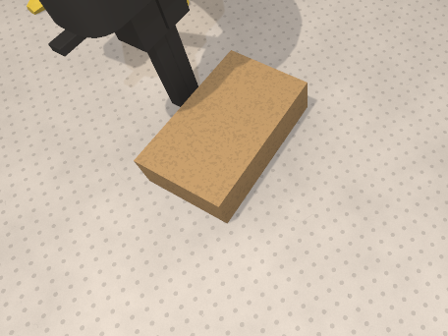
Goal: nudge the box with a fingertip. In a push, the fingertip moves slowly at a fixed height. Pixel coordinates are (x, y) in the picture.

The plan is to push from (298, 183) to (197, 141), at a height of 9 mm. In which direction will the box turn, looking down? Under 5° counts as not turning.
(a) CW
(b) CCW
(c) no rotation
a

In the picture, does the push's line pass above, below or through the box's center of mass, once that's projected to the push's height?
Below it

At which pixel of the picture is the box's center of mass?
(229, 131)
